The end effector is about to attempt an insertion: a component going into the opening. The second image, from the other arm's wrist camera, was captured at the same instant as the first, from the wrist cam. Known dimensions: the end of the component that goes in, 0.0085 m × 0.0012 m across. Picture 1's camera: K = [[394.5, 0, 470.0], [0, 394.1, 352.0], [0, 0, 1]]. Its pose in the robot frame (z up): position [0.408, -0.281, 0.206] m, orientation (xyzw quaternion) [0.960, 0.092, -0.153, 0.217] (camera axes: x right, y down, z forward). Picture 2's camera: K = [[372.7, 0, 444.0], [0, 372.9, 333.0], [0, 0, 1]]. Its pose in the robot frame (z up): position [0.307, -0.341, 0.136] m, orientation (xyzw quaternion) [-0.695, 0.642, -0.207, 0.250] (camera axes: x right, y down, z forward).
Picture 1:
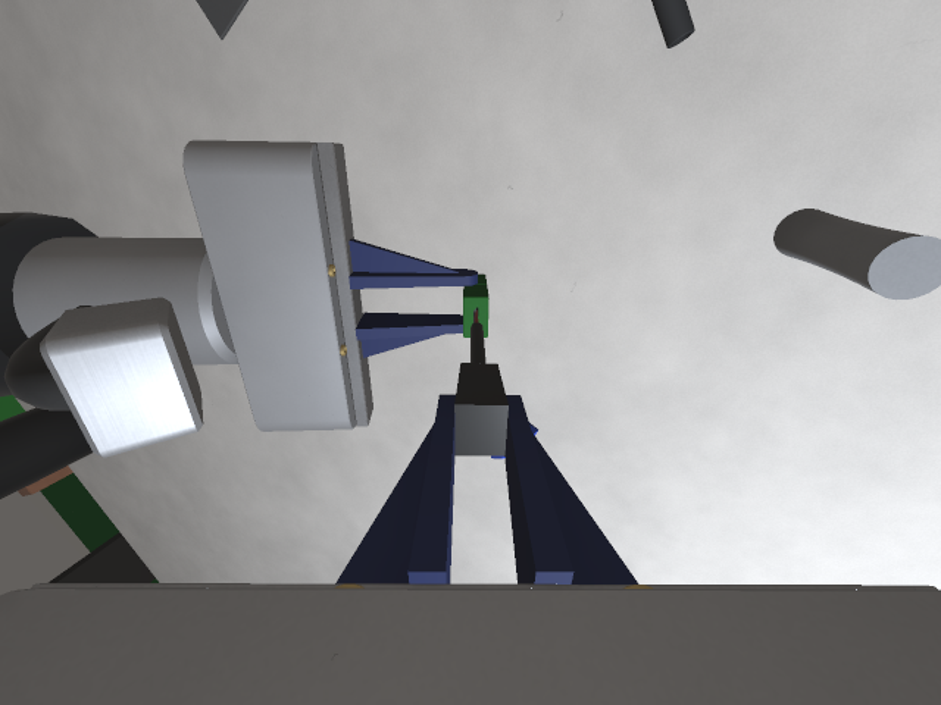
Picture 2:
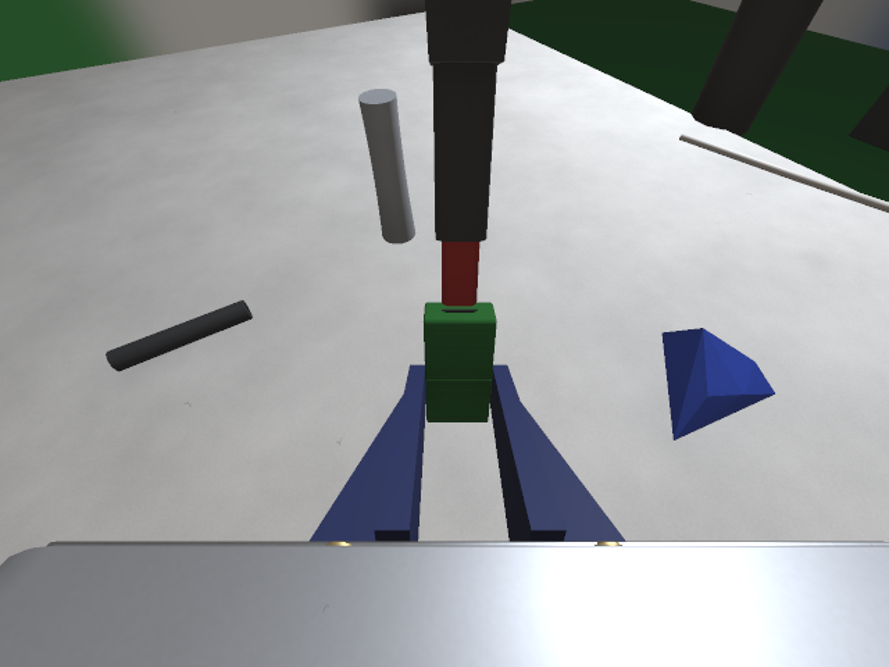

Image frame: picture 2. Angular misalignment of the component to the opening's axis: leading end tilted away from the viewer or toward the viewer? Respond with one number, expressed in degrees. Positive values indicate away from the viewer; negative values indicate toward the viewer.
0.2
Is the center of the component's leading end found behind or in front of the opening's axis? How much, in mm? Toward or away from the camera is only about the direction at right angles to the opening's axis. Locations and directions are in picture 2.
0.0 mm
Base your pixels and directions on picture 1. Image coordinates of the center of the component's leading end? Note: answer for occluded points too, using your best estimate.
(475, 319)
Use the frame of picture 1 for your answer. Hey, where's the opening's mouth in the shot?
(475, 318)
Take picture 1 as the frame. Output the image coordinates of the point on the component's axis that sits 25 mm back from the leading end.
(477, 347)
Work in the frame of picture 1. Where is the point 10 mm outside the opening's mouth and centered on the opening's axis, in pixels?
(476, 328)
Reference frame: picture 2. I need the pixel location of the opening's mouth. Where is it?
(459, 311)
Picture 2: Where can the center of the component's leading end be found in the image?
(459, 305)
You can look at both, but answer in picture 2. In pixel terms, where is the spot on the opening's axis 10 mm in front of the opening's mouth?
(460, 273)
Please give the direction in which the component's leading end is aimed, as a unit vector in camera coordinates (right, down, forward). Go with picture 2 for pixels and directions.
[0.00, 0.84, 0.54]
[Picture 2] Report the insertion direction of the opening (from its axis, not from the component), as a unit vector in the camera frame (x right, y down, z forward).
[0.00, 0.85, 0.53]
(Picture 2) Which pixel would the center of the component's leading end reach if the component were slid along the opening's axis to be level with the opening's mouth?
(459, 311)
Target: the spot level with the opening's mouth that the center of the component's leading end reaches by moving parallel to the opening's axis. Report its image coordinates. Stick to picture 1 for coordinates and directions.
(475, 318)
